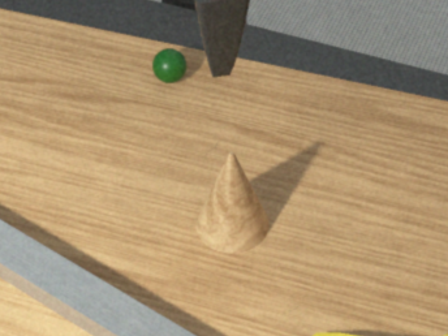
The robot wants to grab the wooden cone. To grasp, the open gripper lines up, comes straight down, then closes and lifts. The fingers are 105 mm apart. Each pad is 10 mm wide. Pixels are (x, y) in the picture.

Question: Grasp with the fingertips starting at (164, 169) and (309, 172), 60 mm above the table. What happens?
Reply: It's held firmly, and lifts cleanly.
